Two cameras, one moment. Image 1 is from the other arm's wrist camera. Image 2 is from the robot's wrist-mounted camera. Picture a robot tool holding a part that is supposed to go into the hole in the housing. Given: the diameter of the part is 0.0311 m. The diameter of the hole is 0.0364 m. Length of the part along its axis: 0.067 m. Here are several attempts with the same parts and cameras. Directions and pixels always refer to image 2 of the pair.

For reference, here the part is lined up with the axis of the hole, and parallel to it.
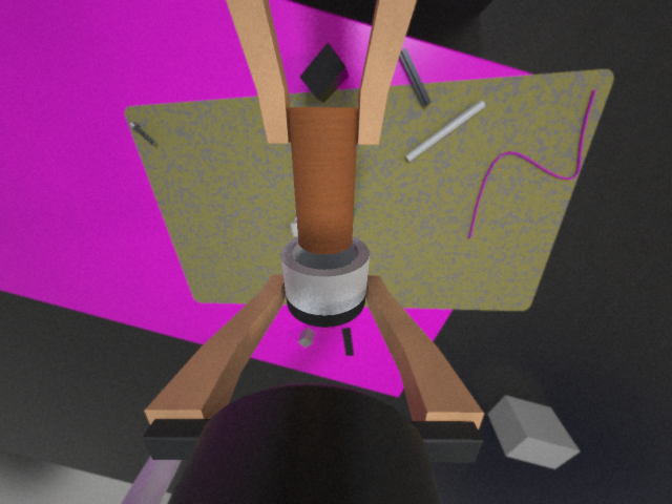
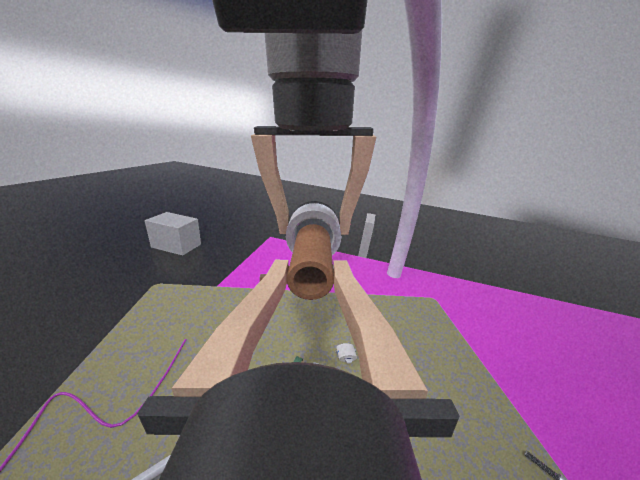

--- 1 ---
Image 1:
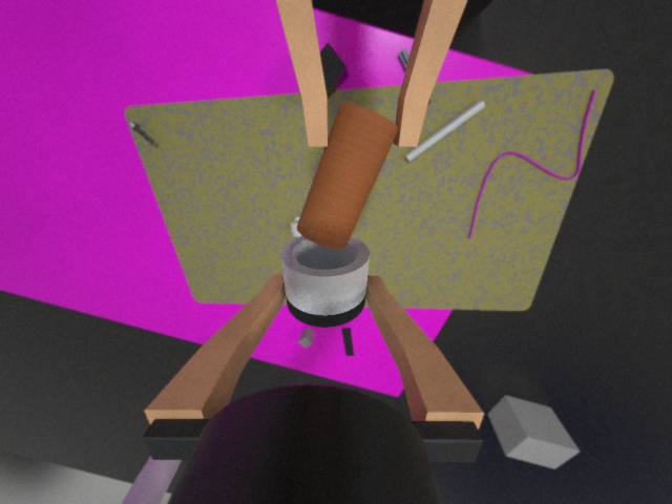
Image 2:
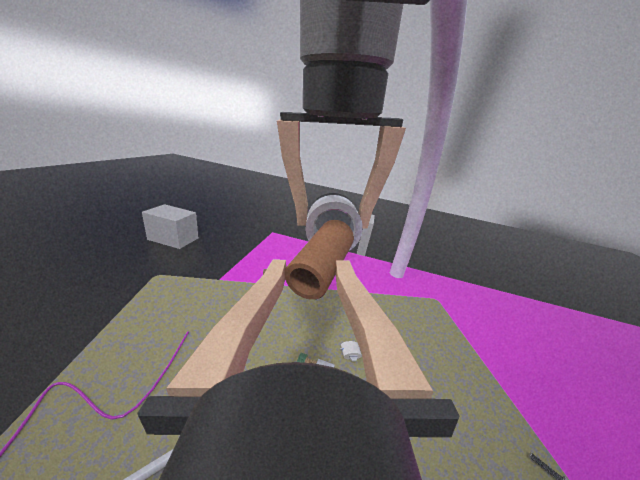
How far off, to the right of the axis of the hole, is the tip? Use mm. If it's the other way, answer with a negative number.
1.5

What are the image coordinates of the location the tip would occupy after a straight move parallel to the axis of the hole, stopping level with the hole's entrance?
(336, 232)

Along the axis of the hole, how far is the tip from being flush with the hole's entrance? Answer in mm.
8.6 mm

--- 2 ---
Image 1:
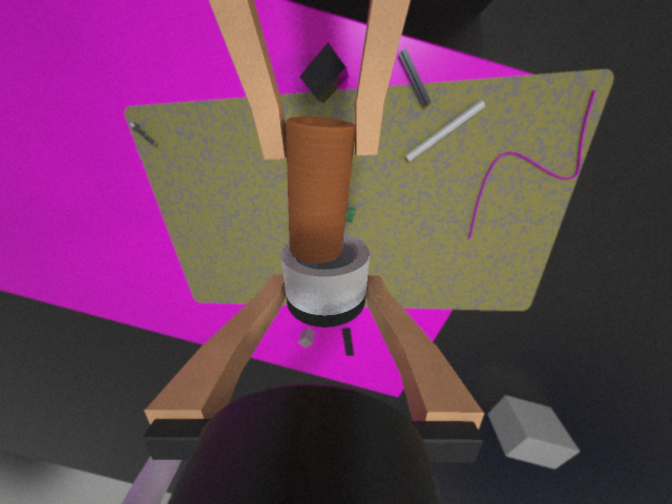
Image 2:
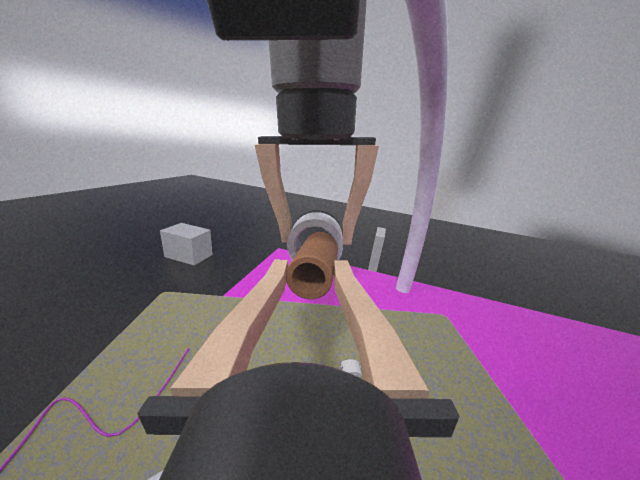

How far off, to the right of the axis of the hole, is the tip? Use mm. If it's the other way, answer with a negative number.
5.7

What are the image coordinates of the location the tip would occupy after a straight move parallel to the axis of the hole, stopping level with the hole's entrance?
(321, 247)

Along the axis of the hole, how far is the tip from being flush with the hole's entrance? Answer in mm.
1.9 mm

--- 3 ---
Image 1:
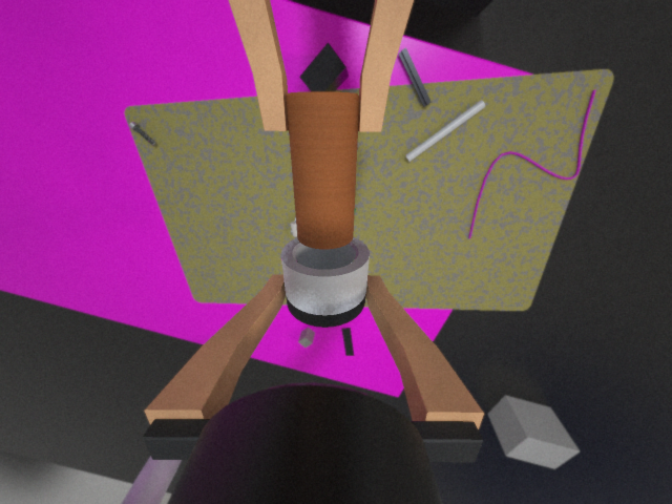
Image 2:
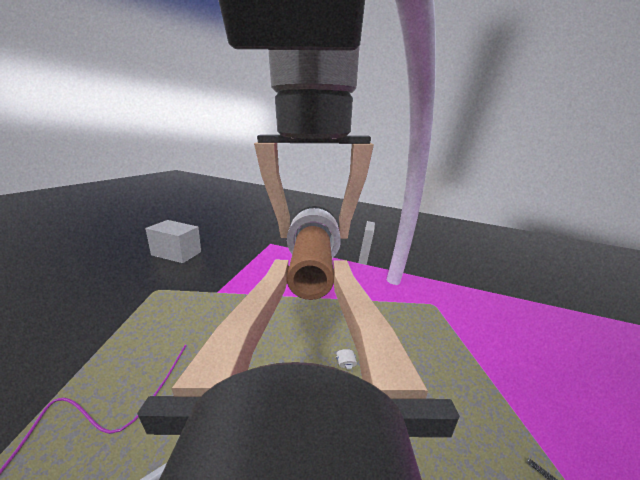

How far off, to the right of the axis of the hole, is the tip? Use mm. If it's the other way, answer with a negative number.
-0.5

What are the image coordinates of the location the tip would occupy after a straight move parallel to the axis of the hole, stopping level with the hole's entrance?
(313, 237)

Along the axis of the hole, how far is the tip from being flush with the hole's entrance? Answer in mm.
11.8 mm
